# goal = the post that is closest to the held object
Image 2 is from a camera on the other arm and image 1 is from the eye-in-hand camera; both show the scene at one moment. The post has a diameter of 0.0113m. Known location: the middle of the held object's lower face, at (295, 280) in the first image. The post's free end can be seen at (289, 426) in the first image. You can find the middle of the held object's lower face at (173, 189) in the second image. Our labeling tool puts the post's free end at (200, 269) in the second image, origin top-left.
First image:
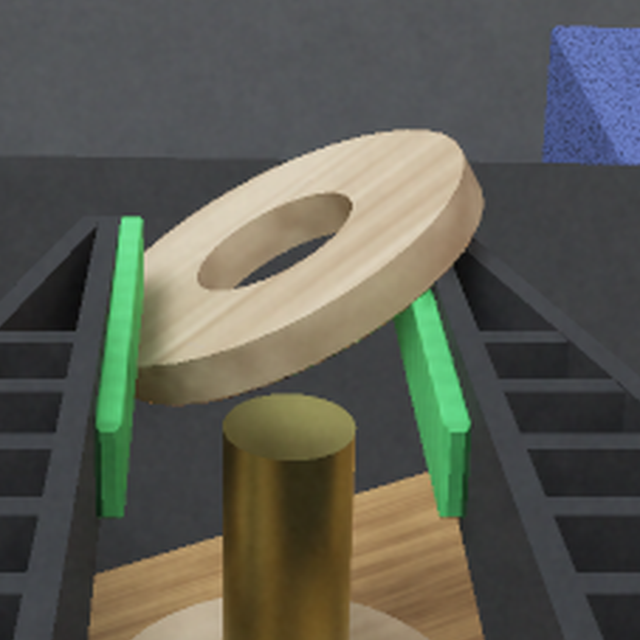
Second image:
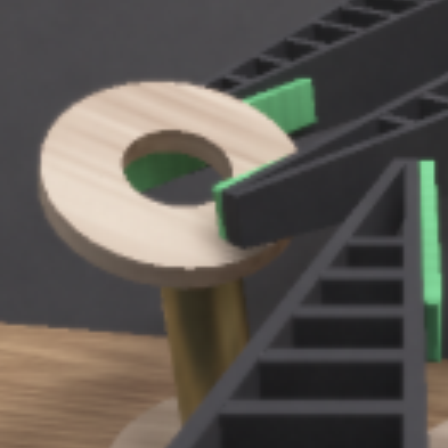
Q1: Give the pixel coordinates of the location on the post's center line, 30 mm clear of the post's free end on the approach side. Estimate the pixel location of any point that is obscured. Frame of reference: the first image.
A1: (295, 92)
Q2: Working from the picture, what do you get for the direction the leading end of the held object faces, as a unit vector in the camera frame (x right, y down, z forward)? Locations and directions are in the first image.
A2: [0.46, 0.84, 0.28]
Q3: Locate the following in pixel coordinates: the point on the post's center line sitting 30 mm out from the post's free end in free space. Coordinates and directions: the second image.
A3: (171, 61)
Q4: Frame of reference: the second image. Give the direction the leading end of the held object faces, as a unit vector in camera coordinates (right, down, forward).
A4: [-0.26, 0.75, 0.61]
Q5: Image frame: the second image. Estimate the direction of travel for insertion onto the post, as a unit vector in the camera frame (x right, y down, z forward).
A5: [0.06, 0.94, 0.32]
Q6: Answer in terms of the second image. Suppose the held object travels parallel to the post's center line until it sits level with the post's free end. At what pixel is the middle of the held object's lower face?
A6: (185, 274)
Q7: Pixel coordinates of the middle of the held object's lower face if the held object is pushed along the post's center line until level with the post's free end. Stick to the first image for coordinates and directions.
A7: (293, 413)
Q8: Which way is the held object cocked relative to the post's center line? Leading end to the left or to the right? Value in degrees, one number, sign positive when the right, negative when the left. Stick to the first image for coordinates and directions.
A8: 27.5
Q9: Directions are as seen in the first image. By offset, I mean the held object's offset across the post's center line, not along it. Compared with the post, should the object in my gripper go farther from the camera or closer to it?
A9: It should go closer to the camera.
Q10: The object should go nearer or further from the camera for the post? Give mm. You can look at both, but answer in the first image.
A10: Nearer, 2.1 mm.
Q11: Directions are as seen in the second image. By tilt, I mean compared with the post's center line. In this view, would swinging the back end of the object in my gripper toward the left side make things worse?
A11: No
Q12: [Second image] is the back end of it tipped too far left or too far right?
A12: right
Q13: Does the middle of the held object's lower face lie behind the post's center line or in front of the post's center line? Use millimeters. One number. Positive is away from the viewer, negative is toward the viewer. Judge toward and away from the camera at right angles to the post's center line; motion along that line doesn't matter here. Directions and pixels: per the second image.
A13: -0.8
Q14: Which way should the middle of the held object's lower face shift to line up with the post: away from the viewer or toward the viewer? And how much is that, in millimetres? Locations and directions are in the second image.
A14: 0.8 mm away
